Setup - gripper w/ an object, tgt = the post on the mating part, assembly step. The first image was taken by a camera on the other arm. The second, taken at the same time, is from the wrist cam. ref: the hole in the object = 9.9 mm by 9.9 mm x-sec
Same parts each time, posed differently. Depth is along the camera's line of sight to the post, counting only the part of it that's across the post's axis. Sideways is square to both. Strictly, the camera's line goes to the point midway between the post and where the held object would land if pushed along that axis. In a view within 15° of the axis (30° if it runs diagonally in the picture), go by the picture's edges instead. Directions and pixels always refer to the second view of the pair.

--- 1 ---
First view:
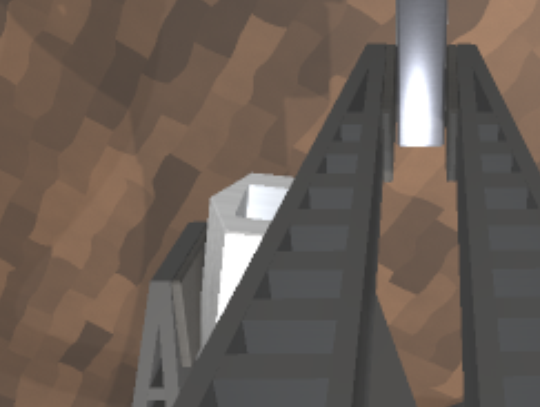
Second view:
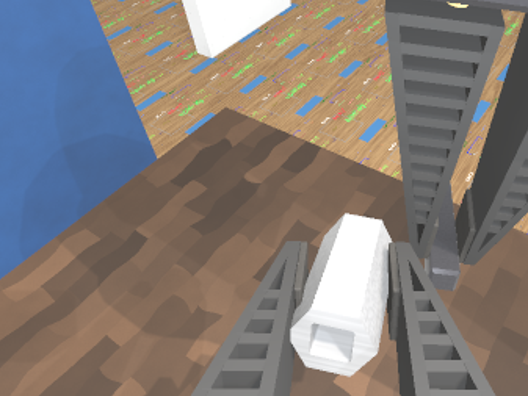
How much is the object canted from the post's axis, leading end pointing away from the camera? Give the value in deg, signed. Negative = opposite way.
11
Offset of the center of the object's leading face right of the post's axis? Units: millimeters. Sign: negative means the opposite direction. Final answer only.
-25.0
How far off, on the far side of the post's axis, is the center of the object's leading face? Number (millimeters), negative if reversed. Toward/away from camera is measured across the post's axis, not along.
-20.1
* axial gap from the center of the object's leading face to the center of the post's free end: 2.3 mm

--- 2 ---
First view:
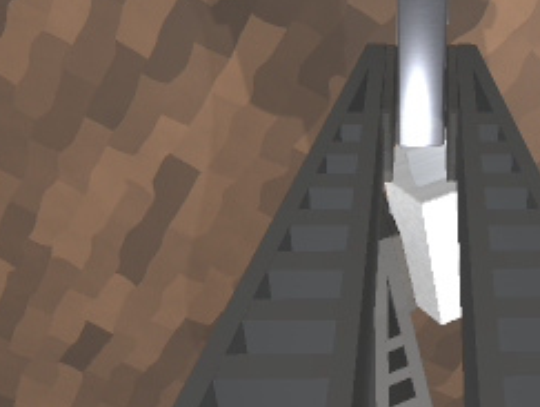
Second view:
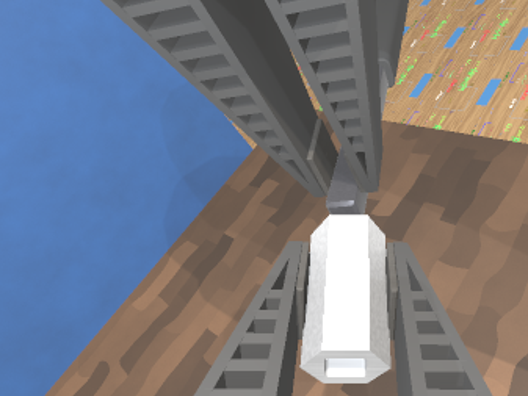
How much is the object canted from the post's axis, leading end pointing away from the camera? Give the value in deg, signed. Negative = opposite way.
-2
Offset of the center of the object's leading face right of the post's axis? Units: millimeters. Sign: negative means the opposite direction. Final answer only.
2.5
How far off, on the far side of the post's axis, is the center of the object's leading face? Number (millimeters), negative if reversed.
-0.8
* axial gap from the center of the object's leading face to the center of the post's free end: 7.3 mm

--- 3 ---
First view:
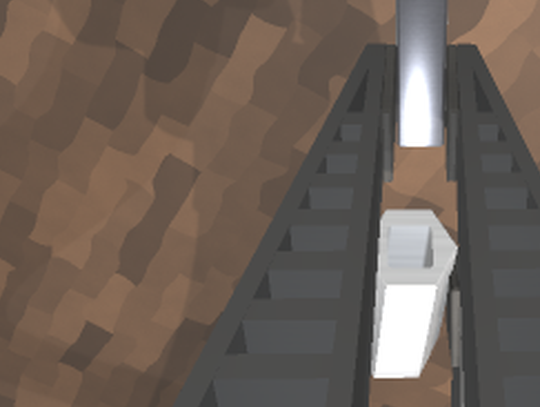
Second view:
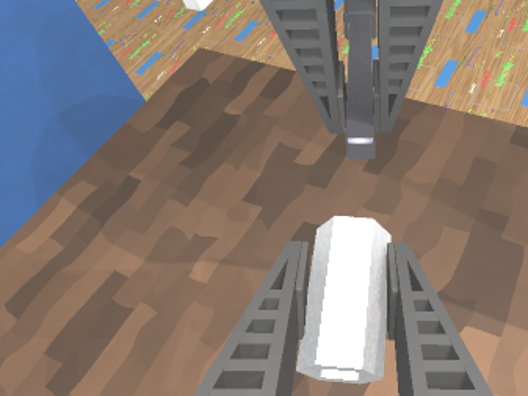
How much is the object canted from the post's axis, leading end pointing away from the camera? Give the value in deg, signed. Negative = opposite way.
-11
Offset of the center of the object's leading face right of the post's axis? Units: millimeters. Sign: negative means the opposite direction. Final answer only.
-1.9
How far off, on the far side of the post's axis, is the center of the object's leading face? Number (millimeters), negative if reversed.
1.2
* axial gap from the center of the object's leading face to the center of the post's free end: 30.9 mm

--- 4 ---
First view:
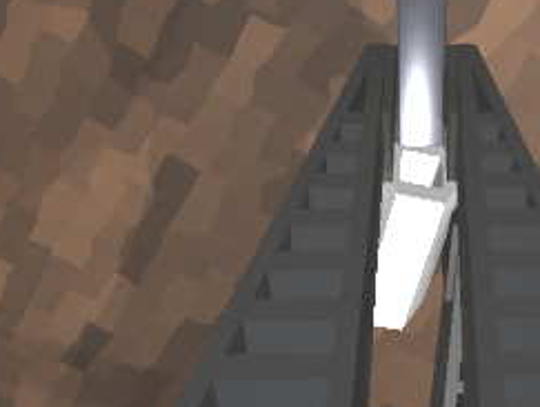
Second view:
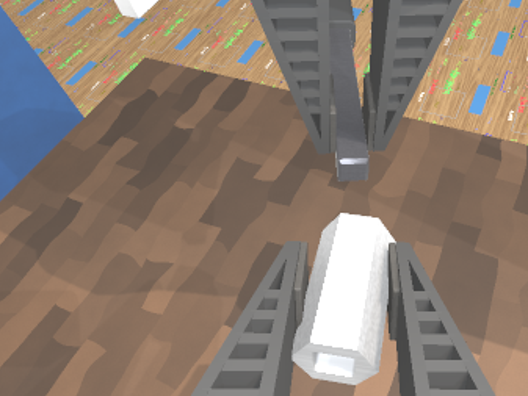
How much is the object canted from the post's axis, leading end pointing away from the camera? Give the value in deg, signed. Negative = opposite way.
2
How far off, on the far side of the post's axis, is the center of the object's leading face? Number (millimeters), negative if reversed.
8.9
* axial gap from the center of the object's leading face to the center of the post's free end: 16.4 mm

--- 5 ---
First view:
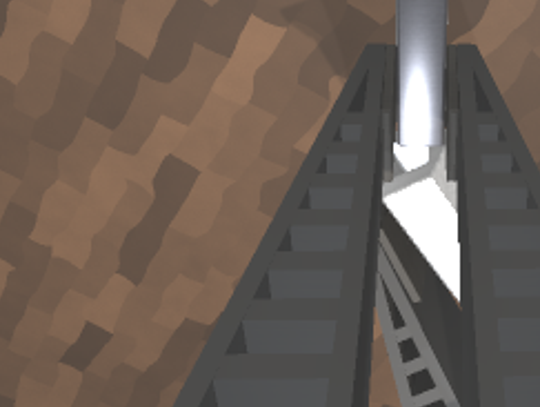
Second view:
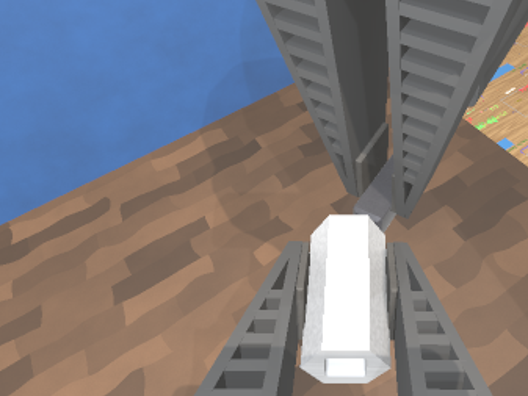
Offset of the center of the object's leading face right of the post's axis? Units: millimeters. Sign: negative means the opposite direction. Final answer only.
-2.5
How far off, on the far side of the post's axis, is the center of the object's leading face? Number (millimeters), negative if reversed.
1.1
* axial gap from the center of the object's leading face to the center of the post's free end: 5.2 mm

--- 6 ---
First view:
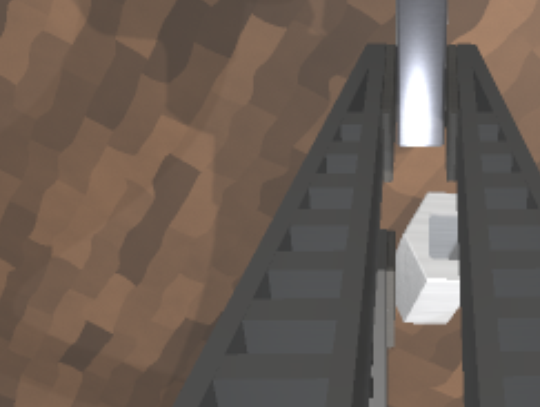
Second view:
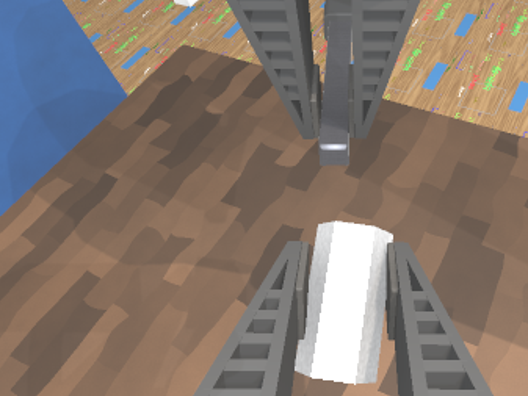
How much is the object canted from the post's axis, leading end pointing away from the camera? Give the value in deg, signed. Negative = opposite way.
-28
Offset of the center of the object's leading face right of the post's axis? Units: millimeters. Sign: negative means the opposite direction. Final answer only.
7.1
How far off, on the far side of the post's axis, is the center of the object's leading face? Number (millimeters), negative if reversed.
0.2
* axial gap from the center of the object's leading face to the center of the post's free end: 27.3 mm
